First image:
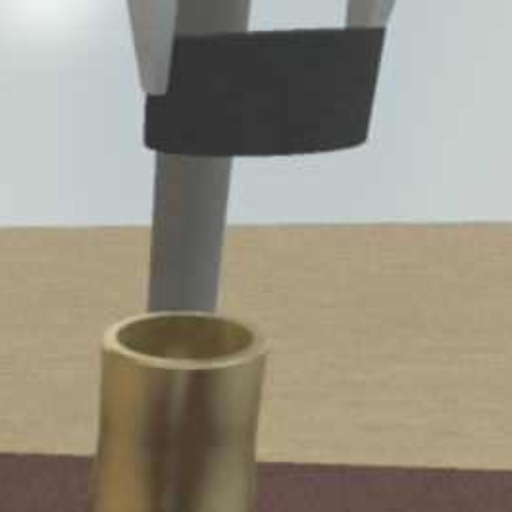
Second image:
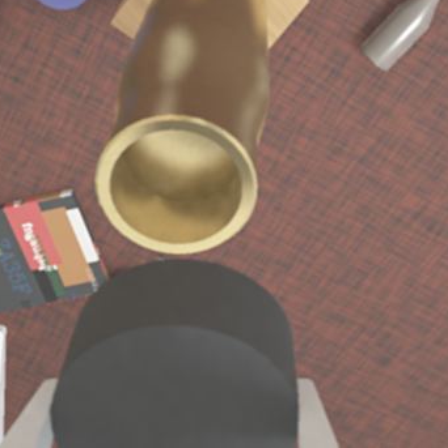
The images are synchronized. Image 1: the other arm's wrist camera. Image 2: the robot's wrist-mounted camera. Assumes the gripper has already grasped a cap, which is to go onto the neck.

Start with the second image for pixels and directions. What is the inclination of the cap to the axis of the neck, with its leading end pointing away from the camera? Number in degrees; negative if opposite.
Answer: +1
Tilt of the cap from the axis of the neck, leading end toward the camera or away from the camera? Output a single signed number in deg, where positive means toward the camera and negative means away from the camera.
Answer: -1
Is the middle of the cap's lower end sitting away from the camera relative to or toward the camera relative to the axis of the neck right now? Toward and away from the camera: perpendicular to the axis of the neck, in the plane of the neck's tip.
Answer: away
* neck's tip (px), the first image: [184, 335]
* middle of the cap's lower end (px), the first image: [251, 142]
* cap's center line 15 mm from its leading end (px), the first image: [261, 51]
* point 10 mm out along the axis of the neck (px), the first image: [187, 291]
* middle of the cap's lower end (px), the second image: [184, 348]
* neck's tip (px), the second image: [176, 189]
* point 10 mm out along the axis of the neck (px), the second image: [171, 213]
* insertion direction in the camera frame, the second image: [-0.01, -0.41, 0.91]
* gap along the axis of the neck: 40.3 mm
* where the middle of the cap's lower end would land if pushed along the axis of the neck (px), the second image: [199, 226]
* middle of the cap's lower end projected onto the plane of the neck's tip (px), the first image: [228, 346]
